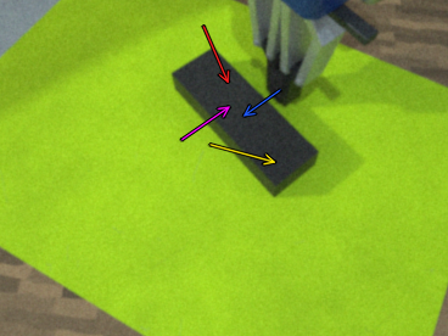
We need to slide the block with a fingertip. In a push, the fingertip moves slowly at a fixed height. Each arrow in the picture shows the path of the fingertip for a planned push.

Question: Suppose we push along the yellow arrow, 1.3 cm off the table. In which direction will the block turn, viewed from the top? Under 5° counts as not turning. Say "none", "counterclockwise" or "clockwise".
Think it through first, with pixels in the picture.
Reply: The push goes from [210, 144] to [274, 161].
In the picture, it goes mostly right.
The center of mass is at [241, 118].
The push's line passes below the center of mass.
Pushing right, below the center of mass, turns it counterclockwise.
Answer: counterclockwise
